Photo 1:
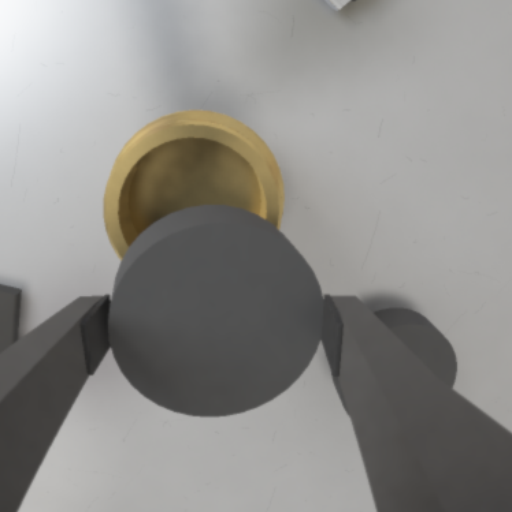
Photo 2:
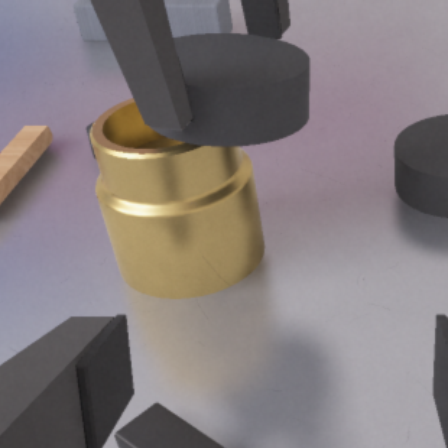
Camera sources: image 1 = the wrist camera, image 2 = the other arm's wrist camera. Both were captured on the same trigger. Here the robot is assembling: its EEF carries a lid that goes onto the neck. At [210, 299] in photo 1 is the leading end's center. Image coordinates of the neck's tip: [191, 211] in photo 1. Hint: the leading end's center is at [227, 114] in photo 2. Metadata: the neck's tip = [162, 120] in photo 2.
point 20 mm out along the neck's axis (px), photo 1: [187, 226]
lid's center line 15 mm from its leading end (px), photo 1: [217, 322]
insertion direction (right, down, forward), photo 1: [-0.07, -0.39, 0.92]
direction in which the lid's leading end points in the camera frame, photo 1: [-0.19, -0.44, 0.88]
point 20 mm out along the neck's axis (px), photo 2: [149, 66]
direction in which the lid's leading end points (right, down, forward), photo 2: [-0.04, 0.79, 0.61]
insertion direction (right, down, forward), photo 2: [0.06, 0.74, 0.67]
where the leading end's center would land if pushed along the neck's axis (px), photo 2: [229, 124]
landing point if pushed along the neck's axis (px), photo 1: [210, 294]
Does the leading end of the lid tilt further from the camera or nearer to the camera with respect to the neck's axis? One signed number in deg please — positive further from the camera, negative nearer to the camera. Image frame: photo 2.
-3
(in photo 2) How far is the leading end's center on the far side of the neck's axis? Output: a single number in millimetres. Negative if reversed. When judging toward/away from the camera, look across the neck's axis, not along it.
-12.0
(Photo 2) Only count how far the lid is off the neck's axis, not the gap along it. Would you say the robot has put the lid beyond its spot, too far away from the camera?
No
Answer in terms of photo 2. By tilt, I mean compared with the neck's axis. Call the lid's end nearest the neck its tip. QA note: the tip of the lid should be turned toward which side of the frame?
Right
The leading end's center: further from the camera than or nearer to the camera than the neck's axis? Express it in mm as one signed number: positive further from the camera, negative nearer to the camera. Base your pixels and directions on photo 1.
+24.8
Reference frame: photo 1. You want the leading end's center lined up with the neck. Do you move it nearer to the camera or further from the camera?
nearer
